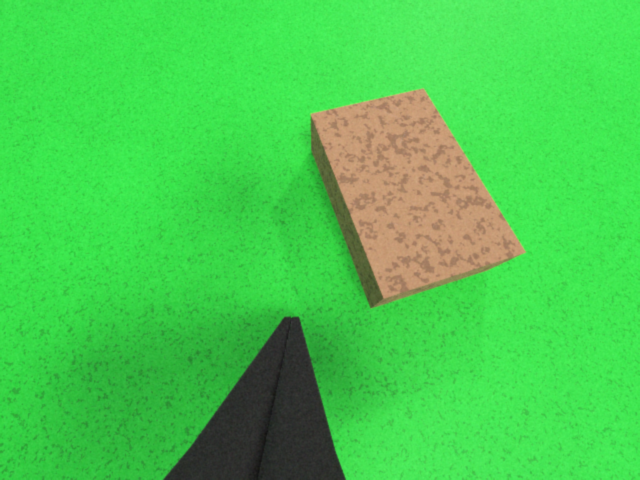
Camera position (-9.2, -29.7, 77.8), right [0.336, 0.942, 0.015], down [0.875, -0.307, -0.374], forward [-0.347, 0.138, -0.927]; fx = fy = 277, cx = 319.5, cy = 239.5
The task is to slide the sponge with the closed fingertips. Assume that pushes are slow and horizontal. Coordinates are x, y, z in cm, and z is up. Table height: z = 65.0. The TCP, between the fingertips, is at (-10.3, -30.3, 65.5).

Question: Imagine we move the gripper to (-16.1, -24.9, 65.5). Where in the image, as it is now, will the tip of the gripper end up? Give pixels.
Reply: (357, 183)

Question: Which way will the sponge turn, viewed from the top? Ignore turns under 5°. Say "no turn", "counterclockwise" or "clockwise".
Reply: clockwise
